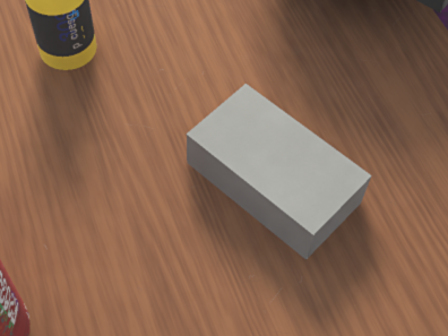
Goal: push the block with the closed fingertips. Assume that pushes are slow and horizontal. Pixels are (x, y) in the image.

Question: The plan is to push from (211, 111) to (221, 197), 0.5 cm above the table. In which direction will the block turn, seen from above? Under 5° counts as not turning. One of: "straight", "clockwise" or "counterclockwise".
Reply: counterclockwise
